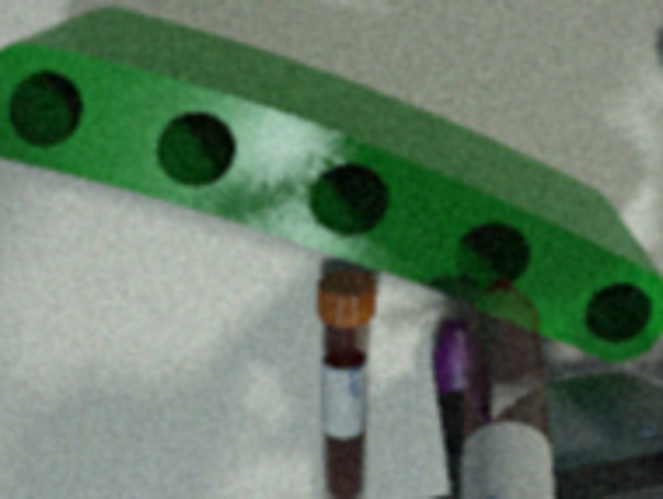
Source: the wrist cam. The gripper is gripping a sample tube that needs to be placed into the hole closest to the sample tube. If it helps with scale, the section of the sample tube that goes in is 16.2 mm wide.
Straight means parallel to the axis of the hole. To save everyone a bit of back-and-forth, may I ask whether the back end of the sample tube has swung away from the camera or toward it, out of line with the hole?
Away
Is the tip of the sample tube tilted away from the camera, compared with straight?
No
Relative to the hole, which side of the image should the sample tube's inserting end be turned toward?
Left
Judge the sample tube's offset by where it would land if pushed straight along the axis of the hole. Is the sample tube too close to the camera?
No.
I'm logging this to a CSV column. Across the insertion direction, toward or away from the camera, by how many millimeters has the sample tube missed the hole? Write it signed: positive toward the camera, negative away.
-3.4
